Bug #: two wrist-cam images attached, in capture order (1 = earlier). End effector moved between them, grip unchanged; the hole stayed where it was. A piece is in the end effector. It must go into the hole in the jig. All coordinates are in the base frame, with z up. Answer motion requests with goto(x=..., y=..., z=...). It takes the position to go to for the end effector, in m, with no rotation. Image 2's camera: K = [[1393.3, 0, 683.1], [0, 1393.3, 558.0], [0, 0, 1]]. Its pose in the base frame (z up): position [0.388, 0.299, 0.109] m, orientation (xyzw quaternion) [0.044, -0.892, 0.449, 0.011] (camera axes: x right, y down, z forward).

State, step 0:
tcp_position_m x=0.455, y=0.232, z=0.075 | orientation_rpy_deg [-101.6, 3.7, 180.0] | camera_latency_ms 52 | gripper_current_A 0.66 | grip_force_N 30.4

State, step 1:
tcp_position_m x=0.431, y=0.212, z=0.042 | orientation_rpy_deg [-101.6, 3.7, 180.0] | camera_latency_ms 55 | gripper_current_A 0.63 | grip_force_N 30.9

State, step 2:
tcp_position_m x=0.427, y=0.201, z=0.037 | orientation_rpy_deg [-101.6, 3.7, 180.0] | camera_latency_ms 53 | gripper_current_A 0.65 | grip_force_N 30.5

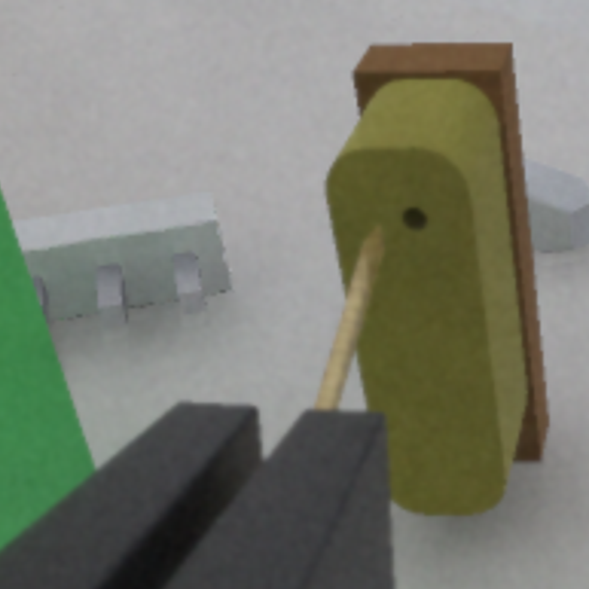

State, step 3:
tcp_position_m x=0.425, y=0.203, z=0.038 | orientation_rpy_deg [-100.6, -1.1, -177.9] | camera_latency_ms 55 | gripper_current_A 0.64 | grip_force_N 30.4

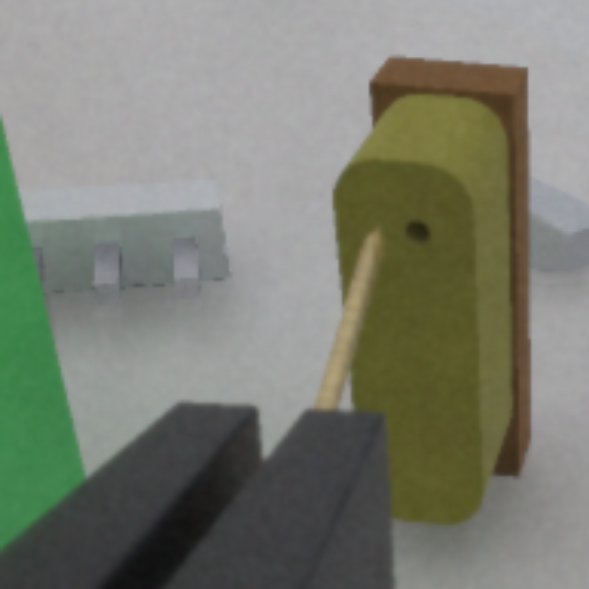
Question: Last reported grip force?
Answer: 30.4 N

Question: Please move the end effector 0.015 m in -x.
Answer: goto(x=0.410, y=0.203, z=0.038)

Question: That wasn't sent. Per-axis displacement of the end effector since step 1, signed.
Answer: x=-0.006, y=-0.009, z=-0.004
